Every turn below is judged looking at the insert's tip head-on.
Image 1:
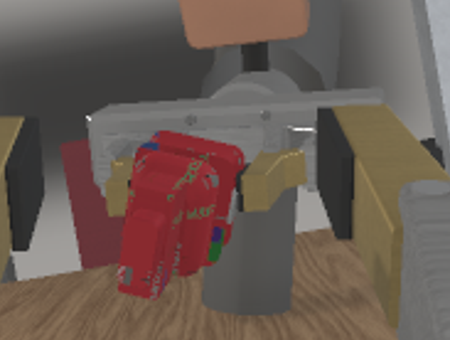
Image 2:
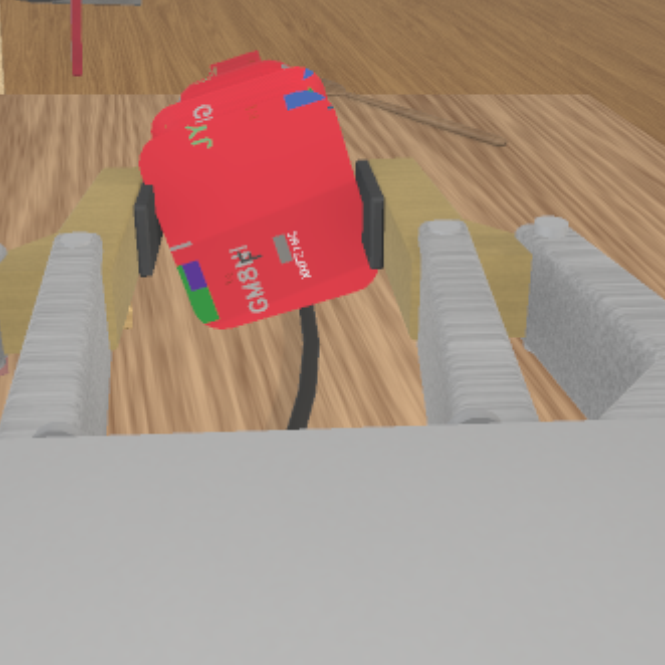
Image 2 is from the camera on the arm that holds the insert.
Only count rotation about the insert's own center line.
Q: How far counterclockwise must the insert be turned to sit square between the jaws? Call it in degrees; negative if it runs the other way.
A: 16
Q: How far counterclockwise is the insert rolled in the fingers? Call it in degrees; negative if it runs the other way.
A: -16
